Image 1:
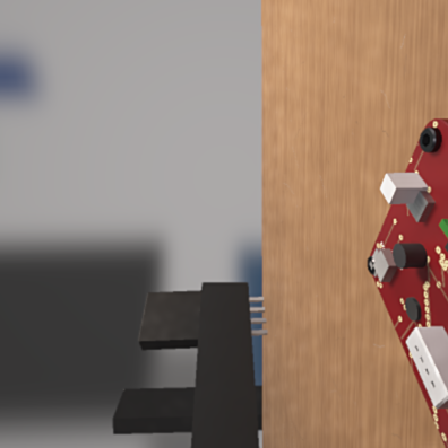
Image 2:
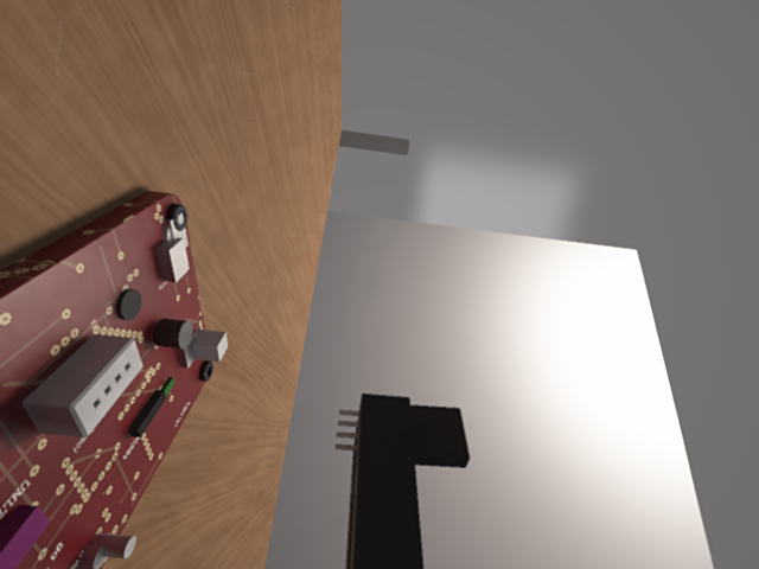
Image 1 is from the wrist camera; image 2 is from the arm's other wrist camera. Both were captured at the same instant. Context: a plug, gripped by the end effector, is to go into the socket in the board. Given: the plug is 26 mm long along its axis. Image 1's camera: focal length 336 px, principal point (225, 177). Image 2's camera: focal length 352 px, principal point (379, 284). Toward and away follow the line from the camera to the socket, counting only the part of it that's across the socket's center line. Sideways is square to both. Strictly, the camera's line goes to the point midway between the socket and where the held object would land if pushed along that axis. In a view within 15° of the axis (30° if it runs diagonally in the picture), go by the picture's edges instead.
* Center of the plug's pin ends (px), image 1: (265, 315)
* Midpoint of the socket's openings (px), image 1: (424, 366)
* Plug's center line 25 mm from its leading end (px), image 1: (148, 319)
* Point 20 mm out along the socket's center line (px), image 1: (337, 368)
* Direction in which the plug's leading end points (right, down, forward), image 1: [1.00, -0.05, -0.01]
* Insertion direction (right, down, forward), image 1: [1.00, -0.01, 0.02]
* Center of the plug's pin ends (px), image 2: (337, 428)
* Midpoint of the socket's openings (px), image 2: (113, 384)
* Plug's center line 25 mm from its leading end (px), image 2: (459, 436)
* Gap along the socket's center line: 36.7 mm
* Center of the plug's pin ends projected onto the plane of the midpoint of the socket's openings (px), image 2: (150, 411)
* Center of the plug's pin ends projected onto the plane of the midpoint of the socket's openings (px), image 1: (436, 311)

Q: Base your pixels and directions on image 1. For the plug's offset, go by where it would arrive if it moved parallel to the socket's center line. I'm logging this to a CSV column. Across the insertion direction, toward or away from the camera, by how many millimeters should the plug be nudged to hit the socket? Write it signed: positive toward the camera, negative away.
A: -10.4

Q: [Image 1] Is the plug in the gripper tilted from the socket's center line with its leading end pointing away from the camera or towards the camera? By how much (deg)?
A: Towards, 2°

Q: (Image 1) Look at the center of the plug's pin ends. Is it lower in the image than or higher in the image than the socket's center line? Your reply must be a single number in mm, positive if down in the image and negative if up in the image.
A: -10.8

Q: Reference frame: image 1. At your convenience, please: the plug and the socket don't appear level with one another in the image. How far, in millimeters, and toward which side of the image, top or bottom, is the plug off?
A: Toward the top, 10.8 mm

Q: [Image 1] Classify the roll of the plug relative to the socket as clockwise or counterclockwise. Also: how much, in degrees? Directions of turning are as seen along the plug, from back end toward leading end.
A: Counterclockwise, 3°
